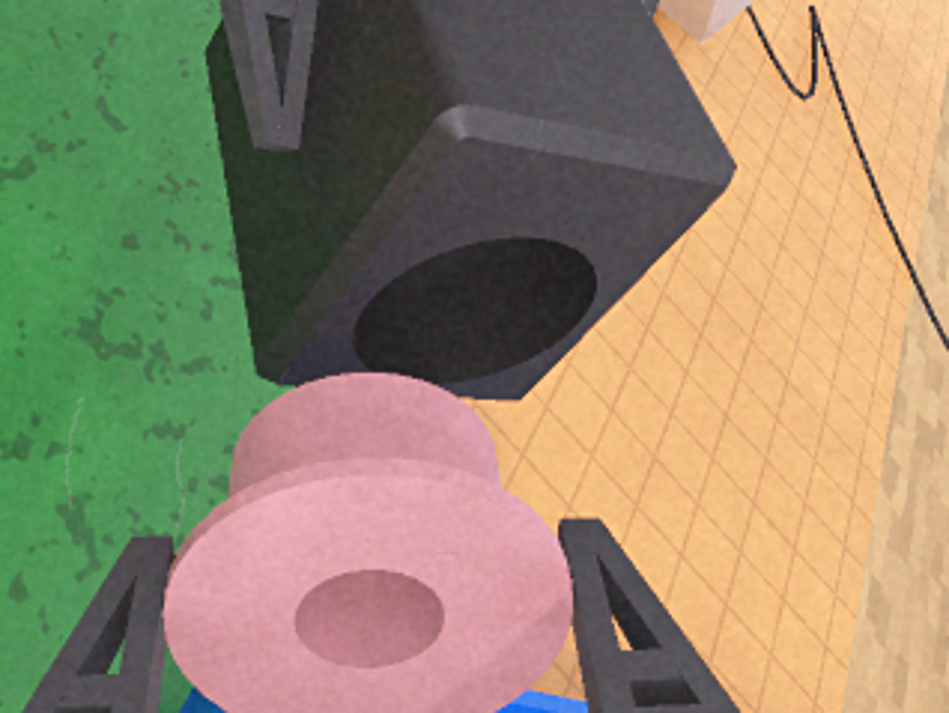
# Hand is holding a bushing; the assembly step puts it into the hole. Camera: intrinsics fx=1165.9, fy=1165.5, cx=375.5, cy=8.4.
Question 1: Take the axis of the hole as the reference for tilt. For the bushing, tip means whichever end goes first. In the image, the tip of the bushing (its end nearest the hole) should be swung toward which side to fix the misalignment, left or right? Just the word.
left
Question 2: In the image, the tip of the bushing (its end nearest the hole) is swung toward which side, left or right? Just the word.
right
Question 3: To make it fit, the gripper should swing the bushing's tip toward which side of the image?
Left
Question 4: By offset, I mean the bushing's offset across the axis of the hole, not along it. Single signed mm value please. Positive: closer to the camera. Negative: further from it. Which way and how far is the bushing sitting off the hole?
-3.0
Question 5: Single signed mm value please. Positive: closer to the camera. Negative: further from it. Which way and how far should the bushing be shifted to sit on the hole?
3.0
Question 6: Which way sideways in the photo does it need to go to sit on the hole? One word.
right
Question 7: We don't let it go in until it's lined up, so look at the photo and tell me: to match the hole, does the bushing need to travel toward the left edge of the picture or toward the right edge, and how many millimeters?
Toward the right edge, 17.2 mm
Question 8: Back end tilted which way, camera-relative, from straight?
Toward the camera.
